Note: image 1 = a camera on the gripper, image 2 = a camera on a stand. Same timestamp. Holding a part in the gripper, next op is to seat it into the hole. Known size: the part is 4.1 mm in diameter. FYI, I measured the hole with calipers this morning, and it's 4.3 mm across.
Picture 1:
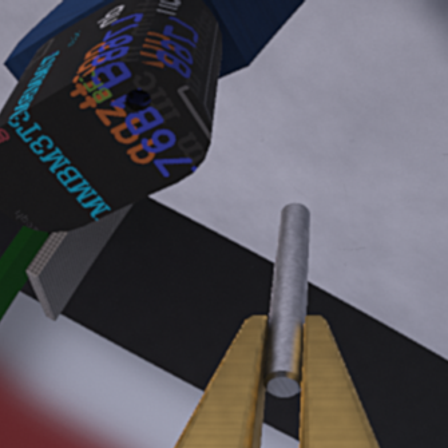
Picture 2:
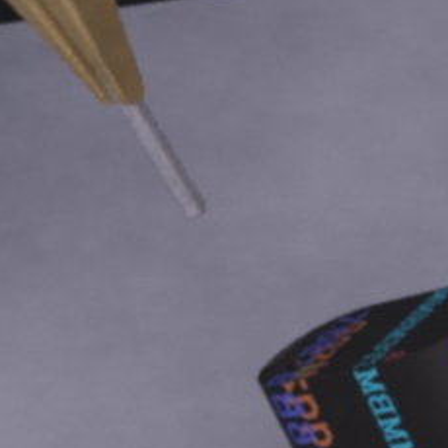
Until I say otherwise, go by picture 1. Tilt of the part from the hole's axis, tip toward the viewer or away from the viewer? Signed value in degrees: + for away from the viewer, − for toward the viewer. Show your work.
If it were straight, the part would be seen about 41° from end-on
It's seen about 34° from end-on
Its tail end leans 41 - 34 = 7° toward the viewer, so its tip points away from the viewer
Answer: 7

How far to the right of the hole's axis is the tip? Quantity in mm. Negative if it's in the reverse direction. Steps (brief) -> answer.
Tip at [295, 213], hole at [138, 100]
Gap along the axis ≈ 22.8 mm
Pushed straight in, it lands at [289, 123]
Its miss has a component of 153.9 px to the right
Scale that way ≈ 6.25 px/mm
Offset = 153.9 / 6.25 = 24.6 mm
Answer: 24.6

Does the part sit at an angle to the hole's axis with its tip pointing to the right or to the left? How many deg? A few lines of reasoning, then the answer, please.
Tip at [295, 213]
30 mm back along its center line: [283, 383]
If it were straight, that would be at [309, 404]
The difference has a component of 31.2 px to the left
At about 9.61 px/mm, that's 31.2 / 9.61 = 3.2 mm
Its tail end leans asin(3.2 / 30) = 6° that way, so its tip points to the right
Answer: Right, 6°

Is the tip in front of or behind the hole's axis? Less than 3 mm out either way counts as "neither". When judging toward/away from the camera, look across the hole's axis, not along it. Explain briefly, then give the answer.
Picture 1: tip at [295, 213], hole at [138, 100]
Picture 2: tip at [197, 213], hole at [297, 361]
Let g be the gap along the axis, d the offset away from picture 1's camera, and s the offset to the right in picture 1
s ≈ 24.6 mm
In picture 1 it looks 8.8 mm out along the axis: 0.53 g + 0.83 d - 0.2 s = 8.8
In picture 2 it looks 28.4 mm out along the axis: 0.97 g + 0.06 d + 0.25 s = 28.4
Solving: g = 22.8 mm, d = 2.0 mm
Answer: neither
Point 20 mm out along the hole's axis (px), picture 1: [116, 175]
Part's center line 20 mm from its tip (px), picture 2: [134, 110]
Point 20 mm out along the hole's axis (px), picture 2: [241, 248]
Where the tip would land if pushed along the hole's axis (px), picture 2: [259, 337]

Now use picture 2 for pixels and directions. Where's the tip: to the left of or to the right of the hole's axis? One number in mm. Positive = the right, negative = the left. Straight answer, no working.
-3.7

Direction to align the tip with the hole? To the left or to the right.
Right

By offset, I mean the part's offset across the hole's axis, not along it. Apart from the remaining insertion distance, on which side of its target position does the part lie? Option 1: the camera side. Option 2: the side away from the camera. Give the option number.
2

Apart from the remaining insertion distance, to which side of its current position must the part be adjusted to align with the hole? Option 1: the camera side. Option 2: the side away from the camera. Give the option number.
1

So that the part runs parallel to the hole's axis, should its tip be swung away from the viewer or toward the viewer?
Toward
